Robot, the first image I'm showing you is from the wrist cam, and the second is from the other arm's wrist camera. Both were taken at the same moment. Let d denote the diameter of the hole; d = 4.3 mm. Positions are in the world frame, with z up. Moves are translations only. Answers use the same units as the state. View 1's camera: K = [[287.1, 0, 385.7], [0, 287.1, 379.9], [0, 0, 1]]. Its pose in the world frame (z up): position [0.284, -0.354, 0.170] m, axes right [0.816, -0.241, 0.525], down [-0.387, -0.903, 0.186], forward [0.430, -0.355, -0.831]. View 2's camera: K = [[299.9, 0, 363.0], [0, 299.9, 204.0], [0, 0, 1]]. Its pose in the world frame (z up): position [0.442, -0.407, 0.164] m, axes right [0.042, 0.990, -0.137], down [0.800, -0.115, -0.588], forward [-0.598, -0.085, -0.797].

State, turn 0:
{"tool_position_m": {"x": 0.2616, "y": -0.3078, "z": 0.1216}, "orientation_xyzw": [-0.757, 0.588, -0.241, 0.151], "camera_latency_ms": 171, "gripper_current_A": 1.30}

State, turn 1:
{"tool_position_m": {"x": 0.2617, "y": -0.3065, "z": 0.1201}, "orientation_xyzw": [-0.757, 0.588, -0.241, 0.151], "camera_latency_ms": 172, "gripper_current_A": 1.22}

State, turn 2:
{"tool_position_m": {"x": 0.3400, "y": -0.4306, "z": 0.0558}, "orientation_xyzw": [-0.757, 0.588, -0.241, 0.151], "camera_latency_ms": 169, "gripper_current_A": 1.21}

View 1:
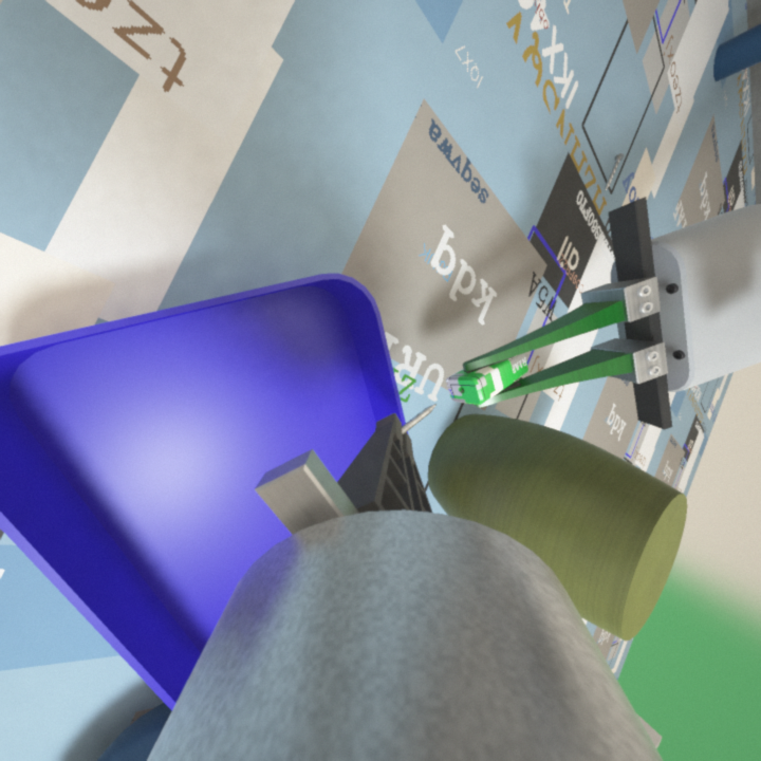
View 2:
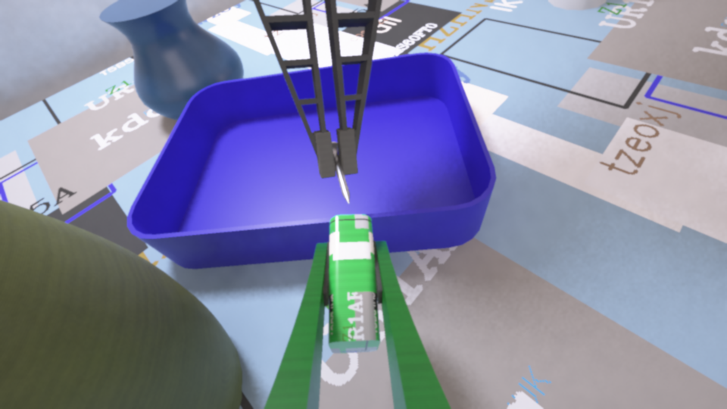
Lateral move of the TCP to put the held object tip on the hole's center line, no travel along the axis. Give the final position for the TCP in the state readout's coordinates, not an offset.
{"x": 0.3402, "y": -0.4285, "z": 0.0599}
